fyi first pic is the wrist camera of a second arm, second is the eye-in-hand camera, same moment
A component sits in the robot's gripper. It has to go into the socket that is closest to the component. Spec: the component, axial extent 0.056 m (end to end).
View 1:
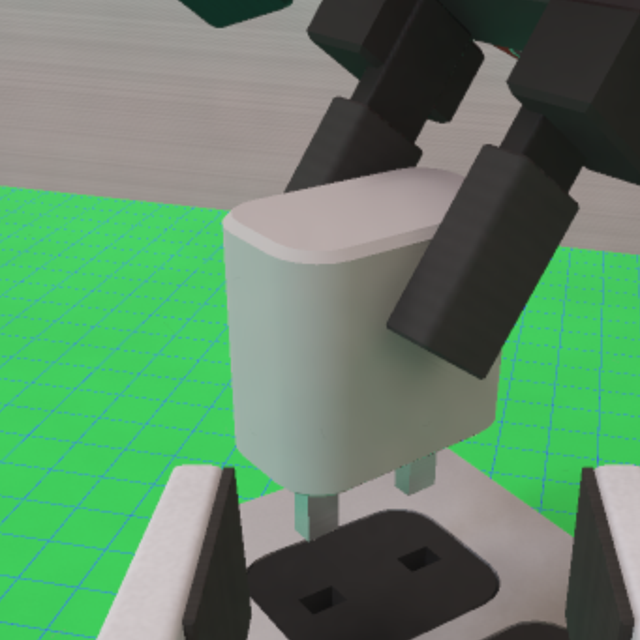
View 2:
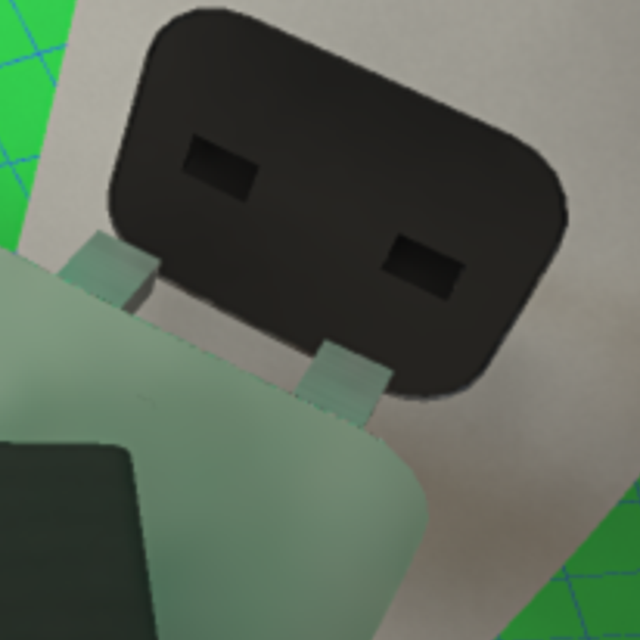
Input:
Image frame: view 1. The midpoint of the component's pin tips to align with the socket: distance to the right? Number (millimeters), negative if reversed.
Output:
+1.4
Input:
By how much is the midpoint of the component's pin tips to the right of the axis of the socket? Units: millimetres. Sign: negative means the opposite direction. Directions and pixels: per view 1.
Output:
-1.4
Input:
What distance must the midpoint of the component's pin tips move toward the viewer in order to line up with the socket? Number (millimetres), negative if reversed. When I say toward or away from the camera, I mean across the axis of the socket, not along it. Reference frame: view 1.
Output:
-0.7
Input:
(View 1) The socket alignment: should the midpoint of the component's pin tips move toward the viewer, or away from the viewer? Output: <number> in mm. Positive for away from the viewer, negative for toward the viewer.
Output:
+0.7
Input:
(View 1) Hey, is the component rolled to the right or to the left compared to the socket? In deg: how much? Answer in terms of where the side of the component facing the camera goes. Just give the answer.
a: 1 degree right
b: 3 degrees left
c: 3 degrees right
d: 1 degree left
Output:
c
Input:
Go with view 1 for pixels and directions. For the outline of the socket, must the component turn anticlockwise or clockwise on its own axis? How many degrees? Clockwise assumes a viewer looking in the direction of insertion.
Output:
Clockwise, 3 degrees
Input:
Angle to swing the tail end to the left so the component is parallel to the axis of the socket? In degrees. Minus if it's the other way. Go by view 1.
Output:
-1
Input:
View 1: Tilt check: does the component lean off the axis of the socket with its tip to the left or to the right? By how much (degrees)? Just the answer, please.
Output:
Right, 1 degree
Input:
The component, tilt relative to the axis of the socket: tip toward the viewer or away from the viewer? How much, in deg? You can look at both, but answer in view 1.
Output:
Away, 1 degree
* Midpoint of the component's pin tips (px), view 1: (367, 508)
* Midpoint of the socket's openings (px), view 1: (372, 578)
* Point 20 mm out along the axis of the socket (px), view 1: (376, 490)
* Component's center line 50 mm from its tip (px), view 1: (373, 243)
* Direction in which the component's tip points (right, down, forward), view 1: [-0.04, 0.85, 0.52]
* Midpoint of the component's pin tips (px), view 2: (239, 312)
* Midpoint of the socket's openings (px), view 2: (320, 218)
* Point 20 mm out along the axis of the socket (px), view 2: (237, 348)
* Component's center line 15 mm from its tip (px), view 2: (155, 426)
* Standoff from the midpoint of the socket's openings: 16.5 mm
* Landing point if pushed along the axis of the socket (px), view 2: (307, 209)
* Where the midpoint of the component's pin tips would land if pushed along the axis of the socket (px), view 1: (364, 580)
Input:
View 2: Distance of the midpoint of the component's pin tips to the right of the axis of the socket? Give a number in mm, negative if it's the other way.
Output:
-1.5
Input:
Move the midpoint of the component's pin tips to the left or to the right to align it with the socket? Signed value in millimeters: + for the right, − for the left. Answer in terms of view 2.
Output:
+1.5
